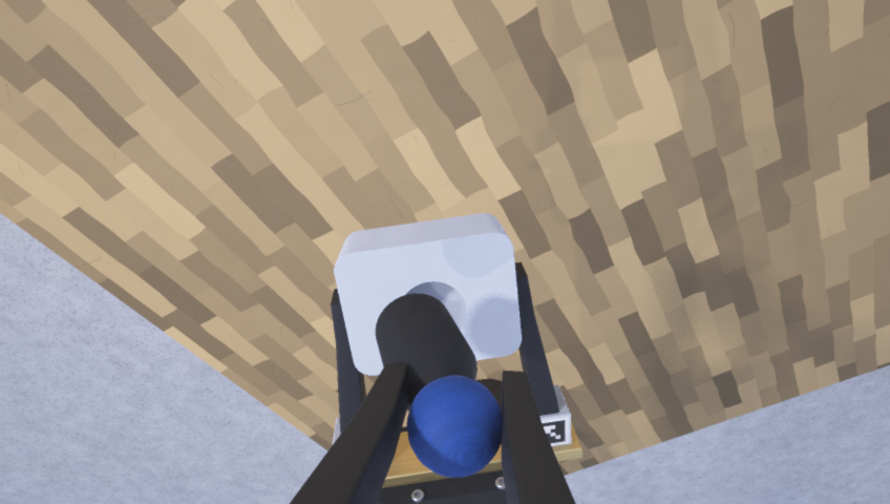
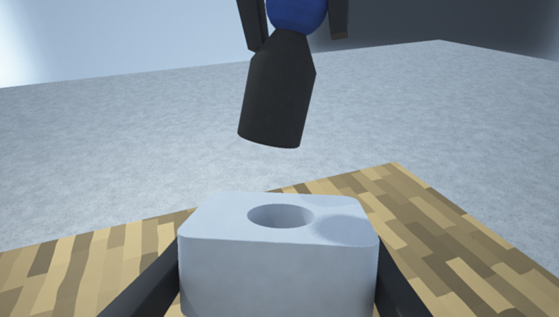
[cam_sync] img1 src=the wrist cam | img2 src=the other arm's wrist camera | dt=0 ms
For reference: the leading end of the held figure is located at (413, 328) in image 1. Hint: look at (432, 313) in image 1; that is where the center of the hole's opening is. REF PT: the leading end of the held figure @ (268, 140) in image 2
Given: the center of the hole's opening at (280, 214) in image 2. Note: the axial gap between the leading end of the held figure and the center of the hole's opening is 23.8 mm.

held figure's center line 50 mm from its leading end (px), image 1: (463, 444)
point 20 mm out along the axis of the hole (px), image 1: (435, 342)
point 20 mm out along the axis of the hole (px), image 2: (282, 155)
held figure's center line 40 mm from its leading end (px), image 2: (293, 17)
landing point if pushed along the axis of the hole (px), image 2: (267, 206)
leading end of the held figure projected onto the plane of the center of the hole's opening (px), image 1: (413, 294)
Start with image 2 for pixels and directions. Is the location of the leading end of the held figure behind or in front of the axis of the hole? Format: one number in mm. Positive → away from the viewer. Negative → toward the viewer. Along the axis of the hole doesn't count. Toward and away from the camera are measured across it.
8.1
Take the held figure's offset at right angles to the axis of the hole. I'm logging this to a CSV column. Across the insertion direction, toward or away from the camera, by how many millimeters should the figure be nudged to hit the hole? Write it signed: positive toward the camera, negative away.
8.1
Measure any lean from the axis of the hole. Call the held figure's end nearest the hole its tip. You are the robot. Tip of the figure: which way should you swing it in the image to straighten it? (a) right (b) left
a
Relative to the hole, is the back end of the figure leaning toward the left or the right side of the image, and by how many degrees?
Toward the right side, 11 degrees
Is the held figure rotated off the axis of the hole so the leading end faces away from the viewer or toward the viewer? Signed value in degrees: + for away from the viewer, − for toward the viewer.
2
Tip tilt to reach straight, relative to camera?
2° toward the camera.
